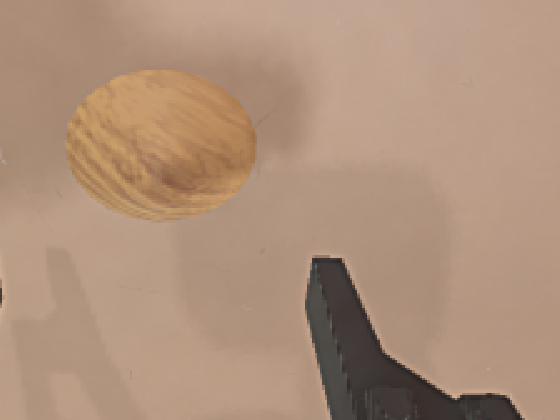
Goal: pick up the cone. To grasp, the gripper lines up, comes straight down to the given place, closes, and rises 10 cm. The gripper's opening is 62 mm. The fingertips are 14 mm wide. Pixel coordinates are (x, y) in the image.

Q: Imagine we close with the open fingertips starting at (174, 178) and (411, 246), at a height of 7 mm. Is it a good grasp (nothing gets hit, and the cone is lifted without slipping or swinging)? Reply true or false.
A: false
